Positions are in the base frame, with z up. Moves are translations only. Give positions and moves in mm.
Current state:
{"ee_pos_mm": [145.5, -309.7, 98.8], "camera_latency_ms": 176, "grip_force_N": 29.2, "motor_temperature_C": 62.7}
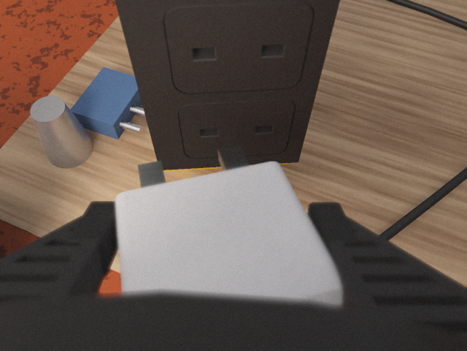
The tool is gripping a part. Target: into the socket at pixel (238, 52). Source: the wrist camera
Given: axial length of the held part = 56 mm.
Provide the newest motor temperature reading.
62.7 C
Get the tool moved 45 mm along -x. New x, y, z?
[100.5, -309.7, 98.8]
